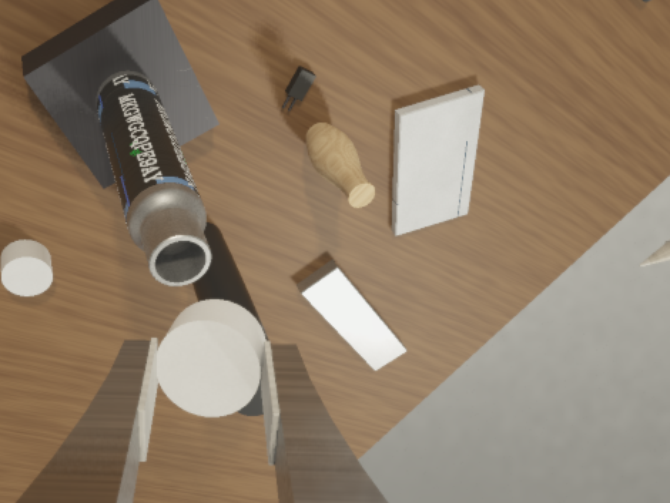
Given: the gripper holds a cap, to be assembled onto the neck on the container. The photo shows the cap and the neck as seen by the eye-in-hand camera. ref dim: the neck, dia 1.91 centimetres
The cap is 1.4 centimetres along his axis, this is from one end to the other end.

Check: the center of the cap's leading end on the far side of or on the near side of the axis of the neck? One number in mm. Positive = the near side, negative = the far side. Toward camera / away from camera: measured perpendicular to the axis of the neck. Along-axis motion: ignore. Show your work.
Leading end at [217, 345], neck at [180, 262]
Gap along the axis ≈ 42.1 mm
Pushed straight on, it lands at [182, 244]
Its miss has a component of 16.0 px to the near side
Scale that way ≈ 2.66 px/mm
Offset = 16.0 / 2.66 = 6.0 mm
=> +6.0
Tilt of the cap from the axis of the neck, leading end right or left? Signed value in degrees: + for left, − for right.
-17
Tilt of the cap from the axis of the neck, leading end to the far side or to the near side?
Far side
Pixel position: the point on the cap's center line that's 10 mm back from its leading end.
[210, 362]
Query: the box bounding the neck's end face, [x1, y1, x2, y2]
[149, 235, 211, 286]
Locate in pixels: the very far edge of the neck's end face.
[188, 284]
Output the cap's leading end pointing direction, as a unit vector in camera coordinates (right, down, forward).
[0.17, -0.40, 0.90]
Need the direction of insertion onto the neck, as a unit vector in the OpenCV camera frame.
[-0.23, -0.70, 0.67]
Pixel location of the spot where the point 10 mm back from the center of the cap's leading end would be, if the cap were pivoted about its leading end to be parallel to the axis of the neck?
[227, 374]
